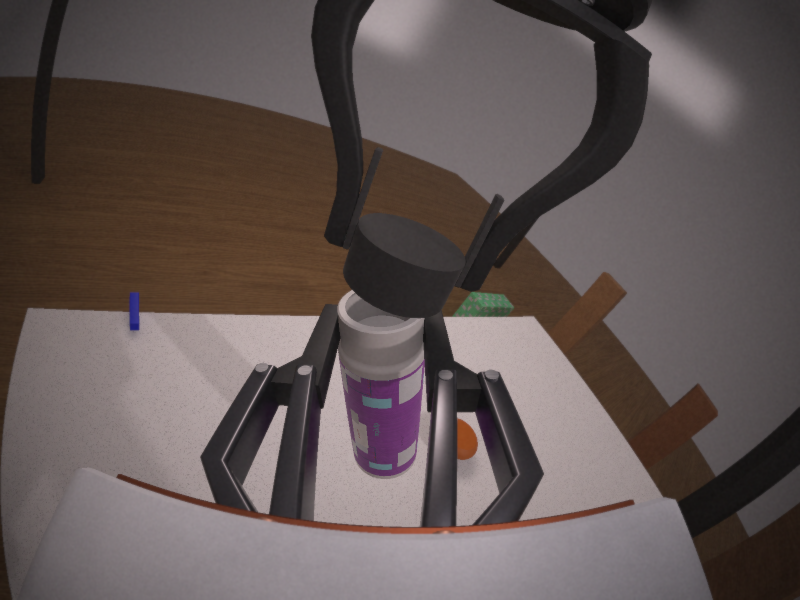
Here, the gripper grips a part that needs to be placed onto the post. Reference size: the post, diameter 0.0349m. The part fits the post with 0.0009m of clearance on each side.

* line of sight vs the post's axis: 55°
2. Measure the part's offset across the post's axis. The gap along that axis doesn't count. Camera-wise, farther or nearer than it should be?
Nearer
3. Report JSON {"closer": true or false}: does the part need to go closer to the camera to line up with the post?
{"closer": false}
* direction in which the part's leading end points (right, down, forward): [-0.34, 0.79, 0.51]
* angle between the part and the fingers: 0°
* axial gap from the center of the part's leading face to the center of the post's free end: 0.011 m
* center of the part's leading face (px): [394, 283]
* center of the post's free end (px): [381, 304]
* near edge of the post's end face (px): [380, 331]
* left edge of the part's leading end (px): [343, 268]
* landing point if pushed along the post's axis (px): [394, 309]
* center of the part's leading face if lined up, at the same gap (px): [380, 279]
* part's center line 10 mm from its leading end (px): [404, 261]
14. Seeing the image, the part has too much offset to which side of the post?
The right
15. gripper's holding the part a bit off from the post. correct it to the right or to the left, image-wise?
to the left
